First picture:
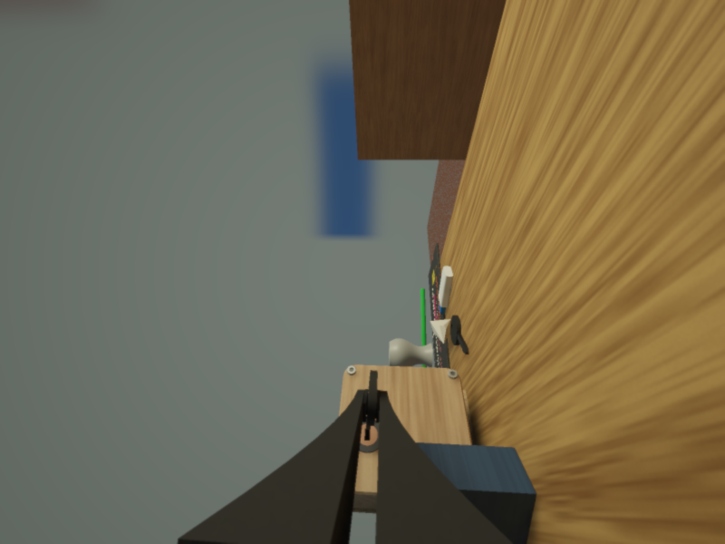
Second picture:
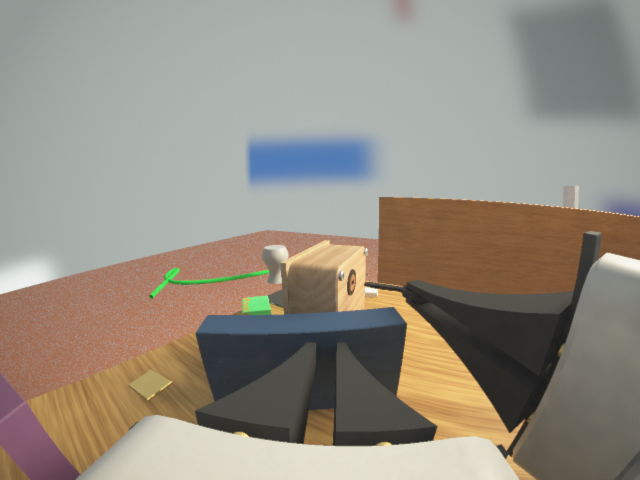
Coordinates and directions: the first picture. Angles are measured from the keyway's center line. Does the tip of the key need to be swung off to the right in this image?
Yes.
